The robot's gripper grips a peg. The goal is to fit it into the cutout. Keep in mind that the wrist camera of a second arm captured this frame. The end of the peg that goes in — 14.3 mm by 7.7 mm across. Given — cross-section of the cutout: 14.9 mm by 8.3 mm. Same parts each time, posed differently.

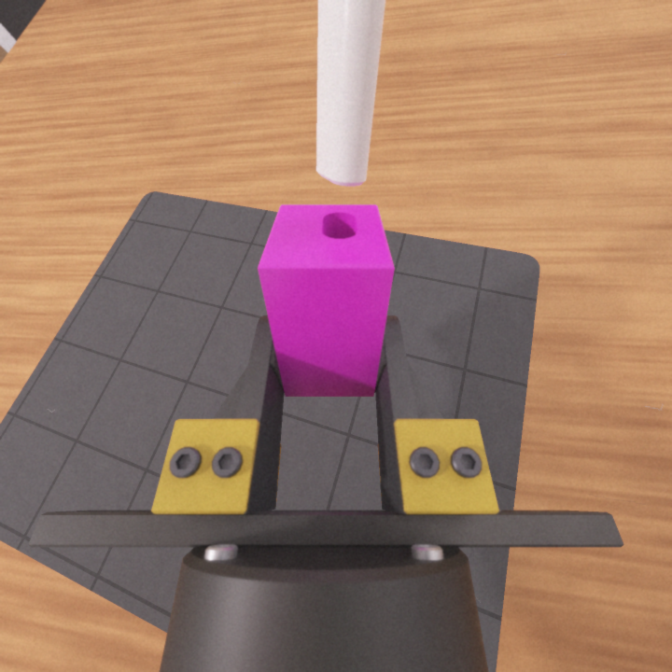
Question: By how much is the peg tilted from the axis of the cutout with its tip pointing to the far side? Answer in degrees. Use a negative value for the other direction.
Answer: -5
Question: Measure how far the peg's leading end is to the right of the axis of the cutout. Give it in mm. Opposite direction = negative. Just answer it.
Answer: +0.1
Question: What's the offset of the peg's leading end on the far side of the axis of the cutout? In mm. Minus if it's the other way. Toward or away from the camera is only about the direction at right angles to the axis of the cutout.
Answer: +0.1
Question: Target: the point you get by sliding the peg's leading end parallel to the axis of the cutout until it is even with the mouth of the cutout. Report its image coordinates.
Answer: (339, 224)

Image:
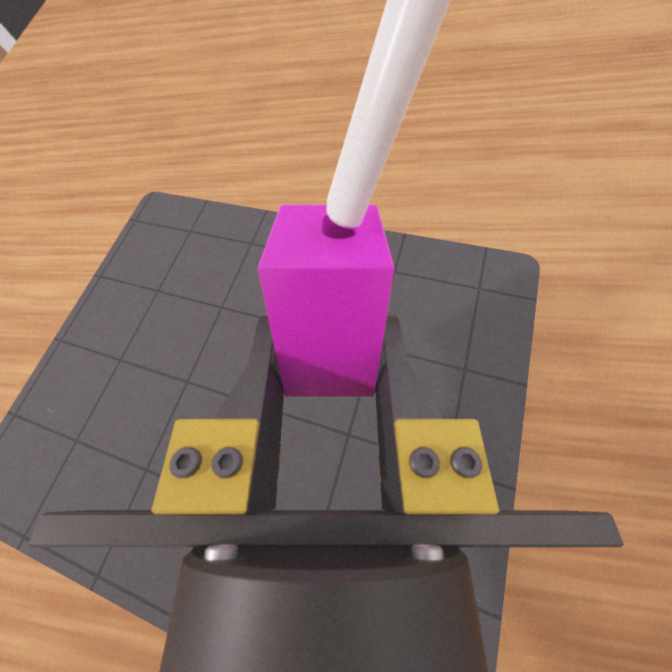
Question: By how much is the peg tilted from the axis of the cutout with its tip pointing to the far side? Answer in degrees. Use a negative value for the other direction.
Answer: -1
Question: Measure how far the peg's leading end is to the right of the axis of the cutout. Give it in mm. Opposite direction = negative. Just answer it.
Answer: +0.6
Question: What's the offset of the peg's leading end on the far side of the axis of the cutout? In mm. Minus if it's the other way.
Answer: -2.8
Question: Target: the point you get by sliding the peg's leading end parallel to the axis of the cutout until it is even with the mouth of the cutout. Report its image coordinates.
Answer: (342, 229)

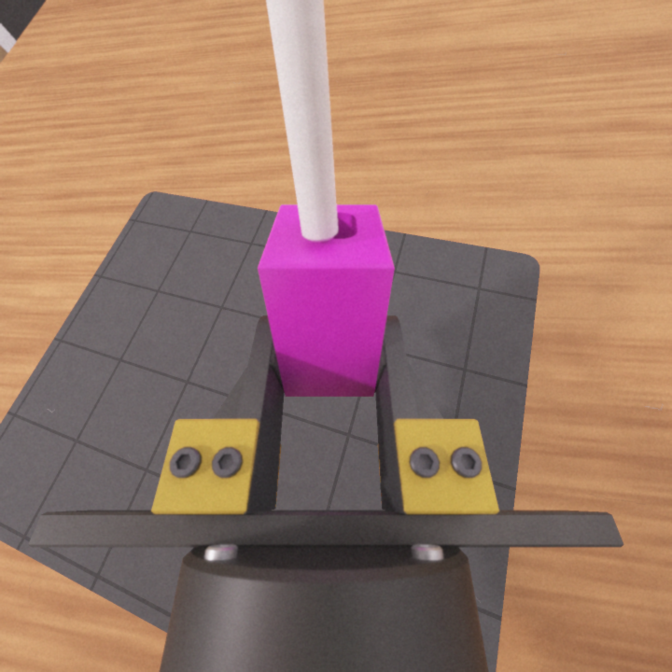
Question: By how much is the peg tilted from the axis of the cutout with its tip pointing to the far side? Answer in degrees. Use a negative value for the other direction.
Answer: 0
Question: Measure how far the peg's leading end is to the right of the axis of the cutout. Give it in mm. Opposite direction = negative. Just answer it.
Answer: -4.4
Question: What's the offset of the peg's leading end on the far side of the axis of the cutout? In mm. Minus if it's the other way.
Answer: -4.7
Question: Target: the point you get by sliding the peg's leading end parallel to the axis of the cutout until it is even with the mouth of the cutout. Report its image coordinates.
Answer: (320, 233)

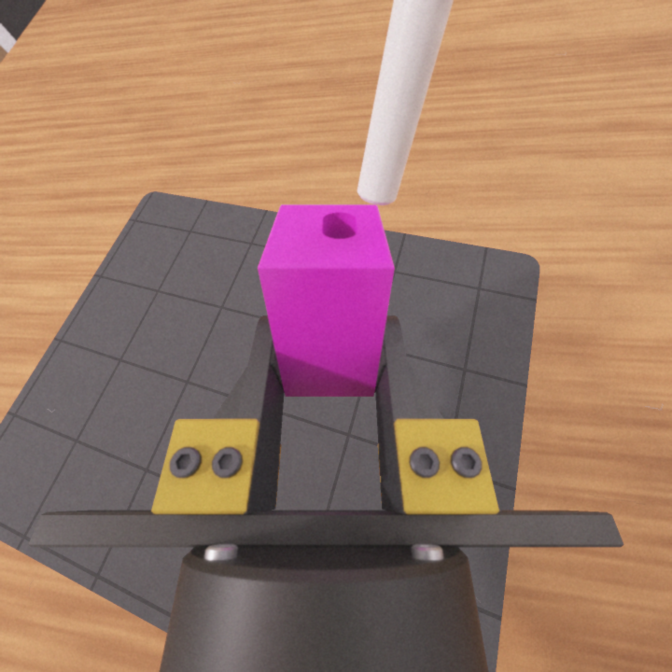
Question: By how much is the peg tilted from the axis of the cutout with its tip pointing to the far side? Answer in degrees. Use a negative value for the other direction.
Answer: +1
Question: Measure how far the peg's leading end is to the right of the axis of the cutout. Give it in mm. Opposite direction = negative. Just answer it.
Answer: +8.1
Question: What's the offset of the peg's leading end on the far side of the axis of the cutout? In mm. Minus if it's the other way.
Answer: -4.7
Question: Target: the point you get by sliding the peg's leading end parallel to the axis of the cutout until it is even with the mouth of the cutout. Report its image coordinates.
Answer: (373, 234)

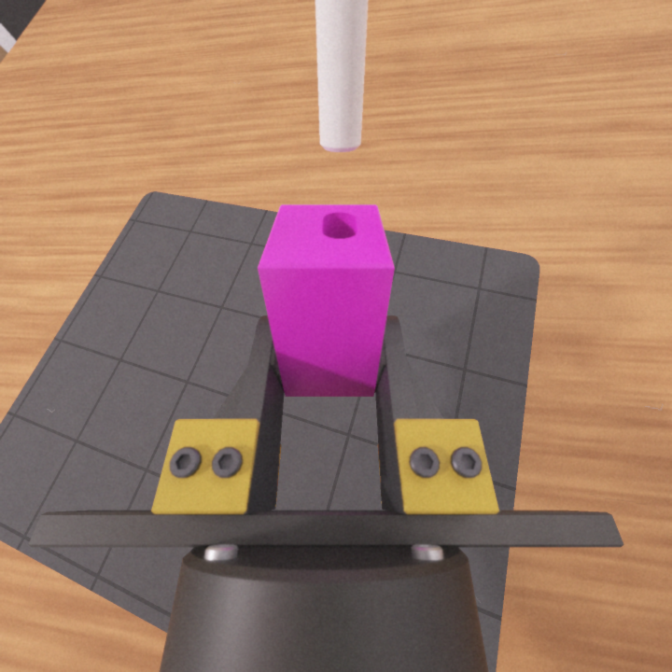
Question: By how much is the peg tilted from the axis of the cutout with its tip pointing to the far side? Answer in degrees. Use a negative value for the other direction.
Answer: 0
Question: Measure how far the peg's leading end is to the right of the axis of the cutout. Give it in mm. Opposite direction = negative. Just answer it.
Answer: 0.0
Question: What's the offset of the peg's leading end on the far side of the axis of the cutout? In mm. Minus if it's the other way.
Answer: 0.0
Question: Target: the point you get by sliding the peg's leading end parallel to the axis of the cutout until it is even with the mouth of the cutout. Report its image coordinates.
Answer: (339, 224)

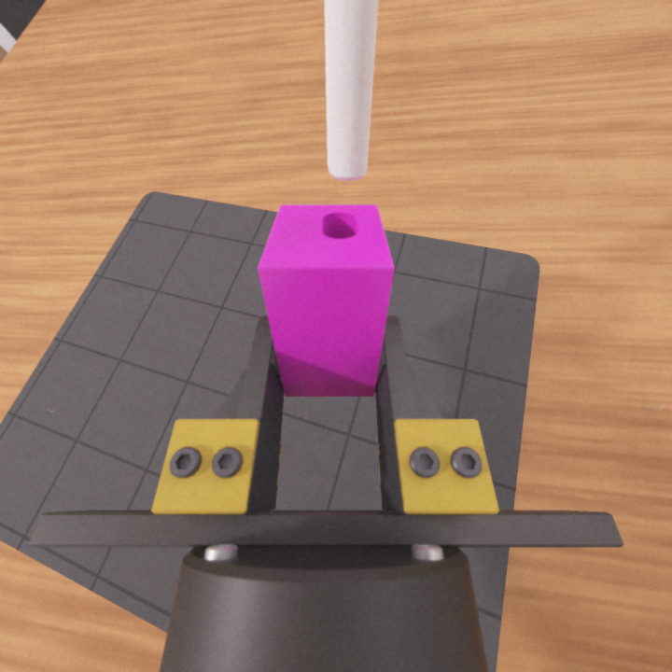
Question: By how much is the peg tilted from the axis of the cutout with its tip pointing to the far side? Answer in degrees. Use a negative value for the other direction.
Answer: 0
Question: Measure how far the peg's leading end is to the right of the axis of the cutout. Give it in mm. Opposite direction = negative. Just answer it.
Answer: +1.4
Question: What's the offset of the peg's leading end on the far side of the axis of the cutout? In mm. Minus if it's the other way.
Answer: +1.0
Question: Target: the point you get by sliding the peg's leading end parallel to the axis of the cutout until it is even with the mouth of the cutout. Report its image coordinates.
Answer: (345, 223)

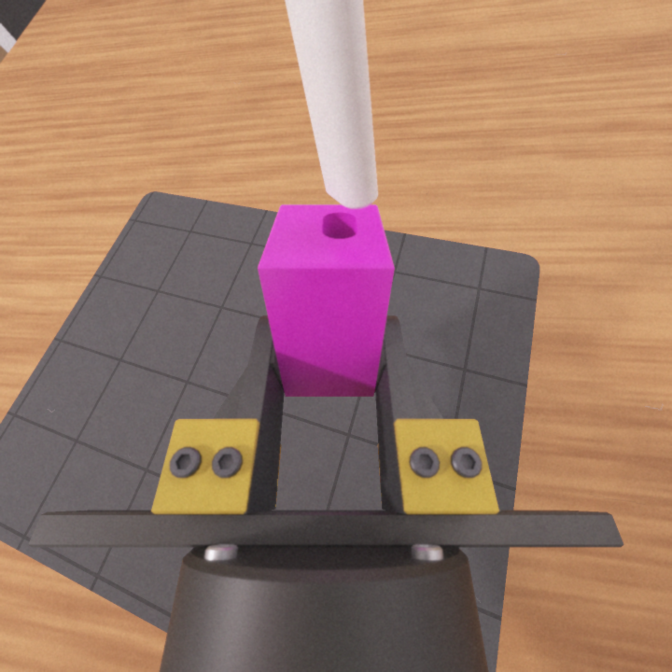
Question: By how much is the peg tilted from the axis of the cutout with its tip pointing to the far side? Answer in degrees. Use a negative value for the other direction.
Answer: +8
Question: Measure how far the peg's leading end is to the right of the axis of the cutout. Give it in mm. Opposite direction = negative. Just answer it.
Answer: +2.5
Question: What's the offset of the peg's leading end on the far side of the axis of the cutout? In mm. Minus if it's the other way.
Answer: -3.2
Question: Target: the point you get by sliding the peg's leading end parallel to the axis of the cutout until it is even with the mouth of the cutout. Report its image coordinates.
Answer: (350, 230)

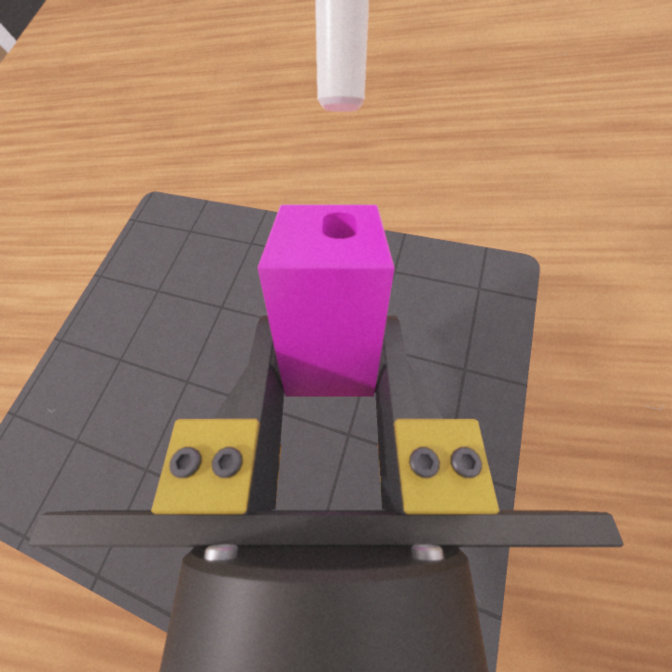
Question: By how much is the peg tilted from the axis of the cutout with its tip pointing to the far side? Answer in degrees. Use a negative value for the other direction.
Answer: -11
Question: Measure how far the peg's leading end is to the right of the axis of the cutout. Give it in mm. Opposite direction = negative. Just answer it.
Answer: +0.1
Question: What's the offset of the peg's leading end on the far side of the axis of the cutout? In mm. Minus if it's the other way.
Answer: -3.2
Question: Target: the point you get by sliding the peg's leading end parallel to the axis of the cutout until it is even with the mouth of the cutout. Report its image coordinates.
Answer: (340, 230)
